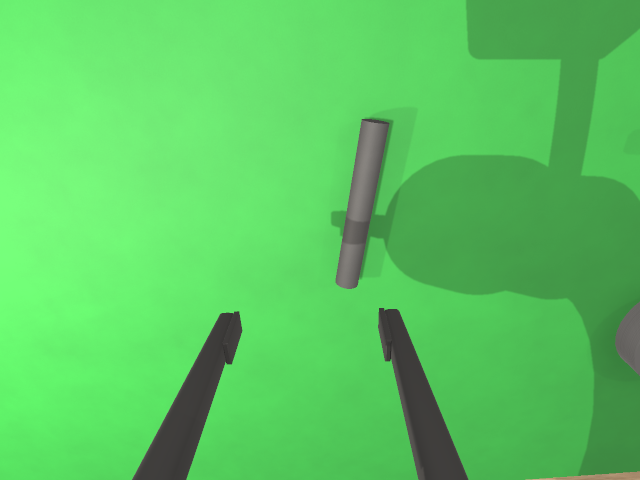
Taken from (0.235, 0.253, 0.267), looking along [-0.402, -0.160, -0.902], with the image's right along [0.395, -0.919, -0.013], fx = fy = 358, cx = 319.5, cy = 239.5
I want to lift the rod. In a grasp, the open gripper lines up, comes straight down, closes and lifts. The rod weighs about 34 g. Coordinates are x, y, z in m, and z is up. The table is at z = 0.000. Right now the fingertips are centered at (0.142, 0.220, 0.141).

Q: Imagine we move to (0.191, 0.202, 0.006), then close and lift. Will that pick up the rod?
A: Yes.

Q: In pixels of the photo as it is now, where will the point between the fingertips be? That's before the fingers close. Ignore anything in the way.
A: (364, 160)
